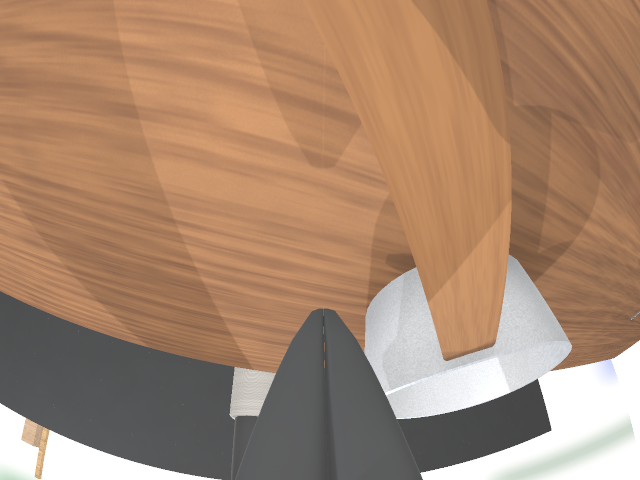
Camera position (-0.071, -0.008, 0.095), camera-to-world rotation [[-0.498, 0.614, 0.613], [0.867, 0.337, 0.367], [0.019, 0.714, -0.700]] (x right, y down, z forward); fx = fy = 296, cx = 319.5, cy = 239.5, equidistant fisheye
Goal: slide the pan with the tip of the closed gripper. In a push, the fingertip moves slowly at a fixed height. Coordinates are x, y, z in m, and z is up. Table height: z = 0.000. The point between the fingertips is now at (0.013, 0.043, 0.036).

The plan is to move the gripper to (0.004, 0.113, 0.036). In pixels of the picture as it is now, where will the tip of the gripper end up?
(454, 332)

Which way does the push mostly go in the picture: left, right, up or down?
right

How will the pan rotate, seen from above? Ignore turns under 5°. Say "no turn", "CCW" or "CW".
CW

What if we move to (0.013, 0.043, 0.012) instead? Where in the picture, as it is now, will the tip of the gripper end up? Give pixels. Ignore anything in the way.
(321, 262)

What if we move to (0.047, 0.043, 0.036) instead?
(287, 343)

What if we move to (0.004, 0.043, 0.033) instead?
(336, 293)

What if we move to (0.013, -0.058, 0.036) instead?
(64, 220)
